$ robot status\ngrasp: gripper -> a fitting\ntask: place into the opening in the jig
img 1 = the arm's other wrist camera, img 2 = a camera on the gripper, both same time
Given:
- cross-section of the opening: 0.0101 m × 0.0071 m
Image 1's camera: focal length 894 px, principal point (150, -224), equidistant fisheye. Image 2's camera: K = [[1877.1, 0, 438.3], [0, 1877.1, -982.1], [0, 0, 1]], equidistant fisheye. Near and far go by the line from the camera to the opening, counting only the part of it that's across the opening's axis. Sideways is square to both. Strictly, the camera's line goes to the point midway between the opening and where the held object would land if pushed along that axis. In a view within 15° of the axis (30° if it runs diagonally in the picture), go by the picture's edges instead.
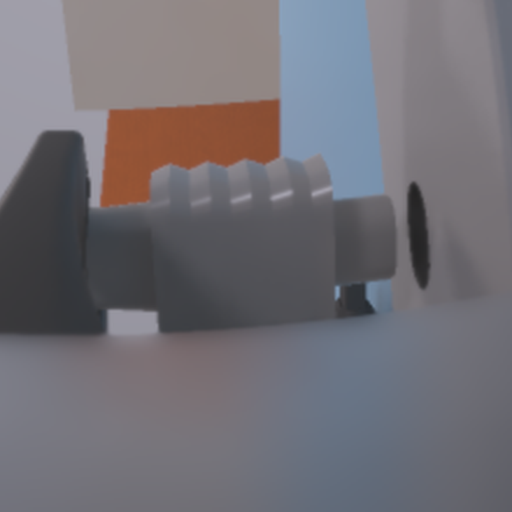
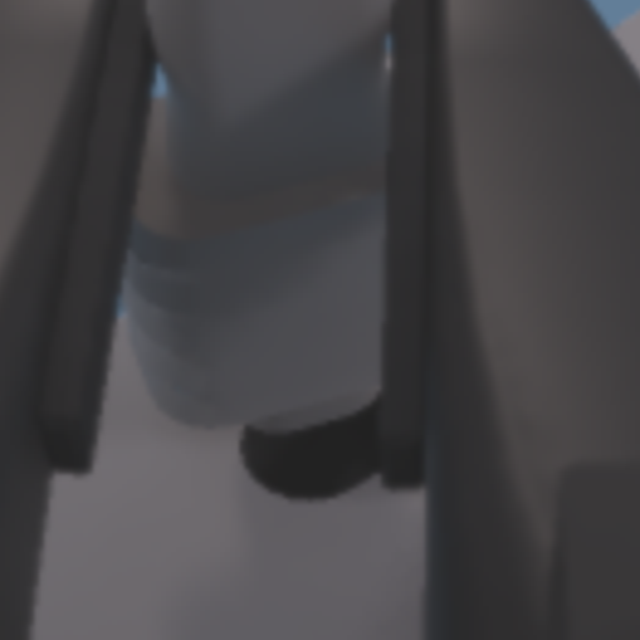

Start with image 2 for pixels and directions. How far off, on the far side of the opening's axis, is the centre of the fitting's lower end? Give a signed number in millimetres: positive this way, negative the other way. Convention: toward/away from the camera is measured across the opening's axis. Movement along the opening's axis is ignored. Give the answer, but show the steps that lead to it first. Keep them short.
Image 2: tip at (304, 386), opening at (331, 432)
Image 1: tip at (390, 236), opening at (418, 235)
Let g be the gap along the axis, d the offset away from image 2's camera, and s the offset to the right in image 2
s ≈ -1.3 mm
In image 2 it looks 2.9 mm out along the axis: 0.53 g + 0.85 d + 0.01 s = 2.9
In image 1 it looks 2.7 mm out along the axis: 0.97 g + 0.18 d - 0.15 s = 2.7
Solving: g = 2.2 mm, d = 2.1 mm
Answer: 2.1
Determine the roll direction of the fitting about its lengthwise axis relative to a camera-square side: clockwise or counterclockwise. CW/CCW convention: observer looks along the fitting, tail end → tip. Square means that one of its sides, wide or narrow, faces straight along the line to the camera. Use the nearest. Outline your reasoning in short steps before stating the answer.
Across its tip, its midline runs from (232, 405) to (375, 366)
Square to the camera, that would run from (229, 391) to (379, 381)
So it's rolled about 15° counterclockwise
Answer: counterclockwise
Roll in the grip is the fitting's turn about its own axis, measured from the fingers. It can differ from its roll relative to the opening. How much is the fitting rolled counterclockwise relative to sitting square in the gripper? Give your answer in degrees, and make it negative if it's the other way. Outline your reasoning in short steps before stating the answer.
Across its tip, its midline runs from (232, 405) to (375, 366)
Square in the fingers, that would run from (229, 383) to (380, 388)
So it's rolled about 22° counterclockwise
Answer: 22
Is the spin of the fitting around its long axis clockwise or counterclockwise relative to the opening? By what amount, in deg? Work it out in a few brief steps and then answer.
Across its tip, its midline runs from (232, 405) to (375, 366)
Matched to the opening, that would run from (243, 422) to (363, 351)
So it's rolled about 18° clockwise
Answer: clockwise, 18°
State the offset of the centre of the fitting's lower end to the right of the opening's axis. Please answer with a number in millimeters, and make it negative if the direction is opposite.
-1.3
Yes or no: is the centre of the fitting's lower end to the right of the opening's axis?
no
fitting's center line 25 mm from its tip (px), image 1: (129, 258)
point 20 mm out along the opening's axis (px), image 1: (205, 258)
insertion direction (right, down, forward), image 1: [1.00, -0.06, -0.02]
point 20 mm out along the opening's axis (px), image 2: (316, 230)
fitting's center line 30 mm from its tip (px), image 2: (272, 36)
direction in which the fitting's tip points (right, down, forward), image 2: [0.01, 0.97, 0.25]
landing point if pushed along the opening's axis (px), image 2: (306, 406)
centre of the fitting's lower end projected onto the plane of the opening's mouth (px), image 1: (412, 233)
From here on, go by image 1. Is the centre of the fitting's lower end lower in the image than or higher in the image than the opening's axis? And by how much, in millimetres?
higher, 0.3 mm
